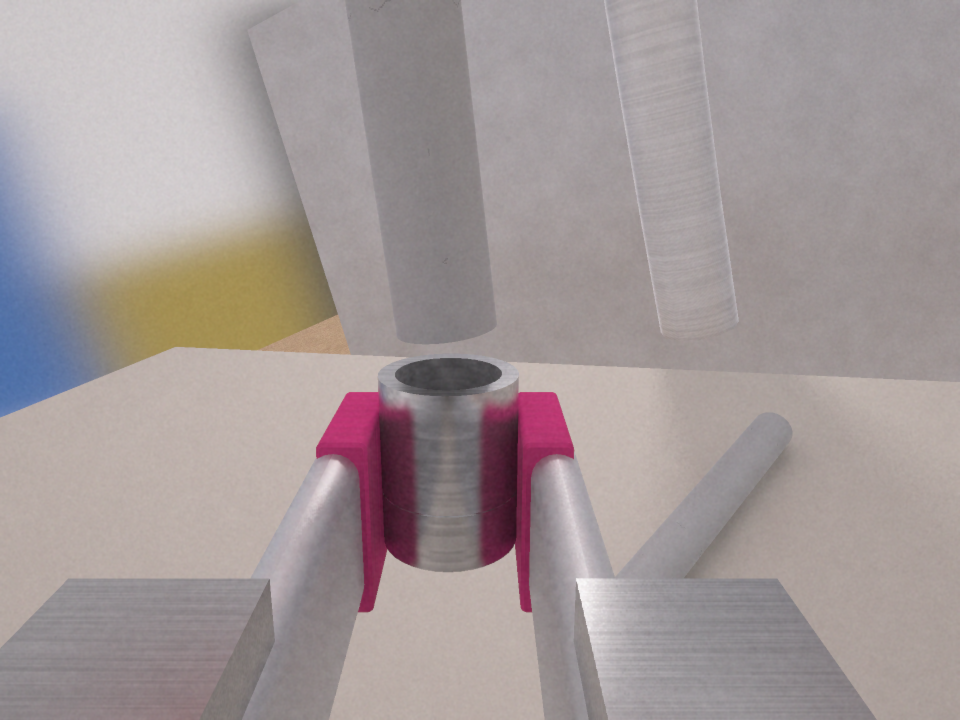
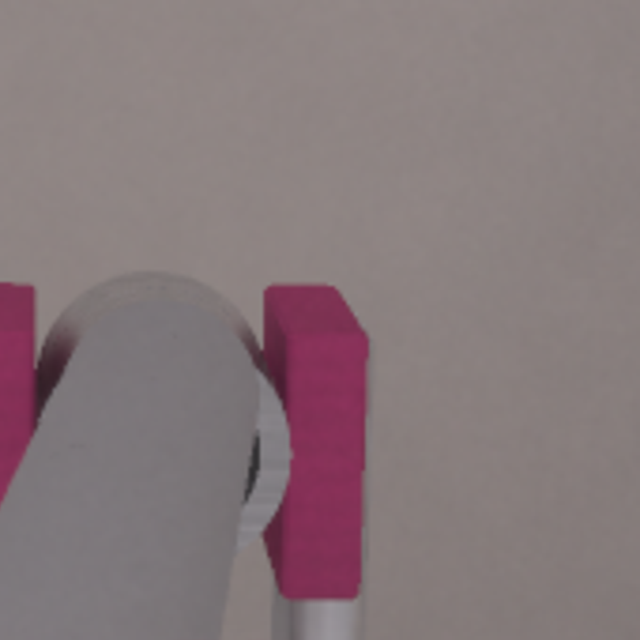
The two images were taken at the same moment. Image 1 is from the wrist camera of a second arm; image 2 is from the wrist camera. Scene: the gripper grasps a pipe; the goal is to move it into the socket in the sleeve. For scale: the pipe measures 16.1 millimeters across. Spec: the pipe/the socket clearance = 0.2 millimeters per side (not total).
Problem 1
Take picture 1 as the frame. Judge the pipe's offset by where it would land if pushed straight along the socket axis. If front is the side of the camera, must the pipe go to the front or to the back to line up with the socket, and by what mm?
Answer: To the front, 6 mm.
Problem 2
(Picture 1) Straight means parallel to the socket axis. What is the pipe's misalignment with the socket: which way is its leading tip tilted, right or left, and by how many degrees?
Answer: Right, 7 degrees
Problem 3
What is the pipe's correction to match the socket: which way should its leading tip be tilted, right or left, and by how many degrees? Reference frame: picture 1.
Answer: Left, 7 degrees
